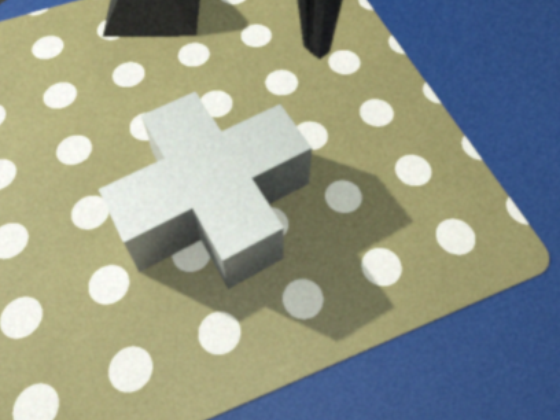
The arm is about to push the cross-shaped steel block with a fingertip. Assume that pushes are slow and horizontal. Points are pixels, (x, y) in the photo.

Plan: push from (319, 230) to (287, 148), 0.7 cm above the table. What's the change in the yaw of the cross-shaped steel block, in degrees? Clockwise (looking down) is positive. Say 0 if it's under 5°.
-25
